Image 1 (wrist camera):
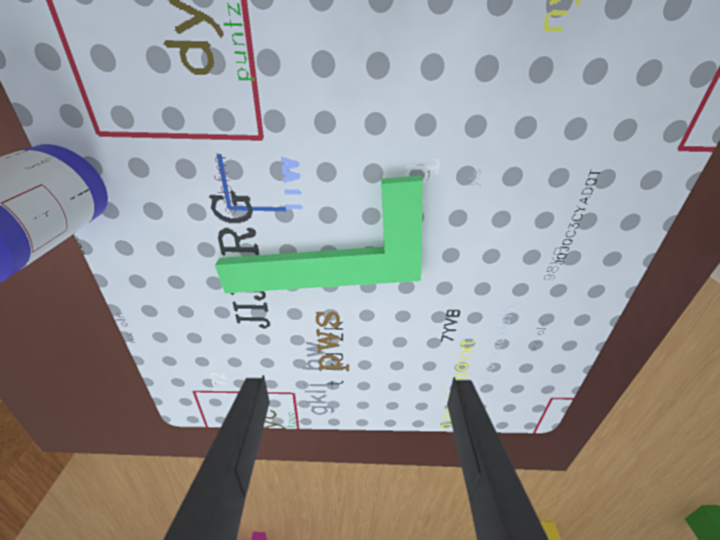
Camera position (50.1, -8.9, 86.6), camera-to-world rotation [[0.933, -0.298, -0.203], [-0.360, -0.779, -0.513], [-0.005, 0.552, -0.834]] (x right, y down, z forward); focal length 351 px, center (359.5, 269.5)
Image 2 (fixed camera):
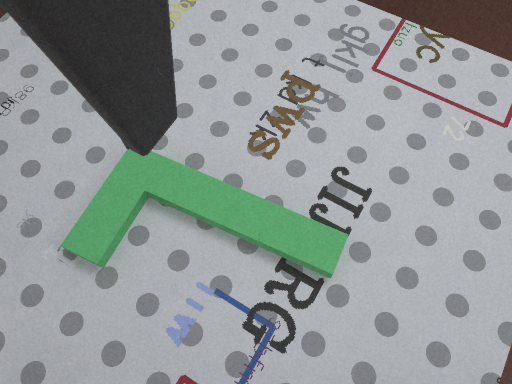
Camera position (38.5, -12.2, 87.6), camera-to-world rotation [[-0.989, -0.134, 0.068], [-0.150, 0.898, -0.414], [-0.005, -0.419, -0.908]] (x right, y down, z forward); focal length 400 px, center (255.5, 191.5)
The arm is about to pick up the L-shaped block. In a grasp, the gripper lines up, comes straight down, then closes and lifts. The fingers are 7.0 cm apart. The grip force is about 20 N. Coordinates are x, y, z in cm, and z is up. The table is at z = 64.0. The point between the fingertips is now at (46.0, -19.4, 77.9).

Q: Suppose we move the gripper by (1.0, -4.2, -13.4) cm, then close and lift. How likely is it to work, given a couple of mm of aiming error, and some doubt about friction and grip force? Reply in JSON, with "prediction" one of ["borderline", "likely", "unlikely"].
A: {"prediction": "unlikely"}
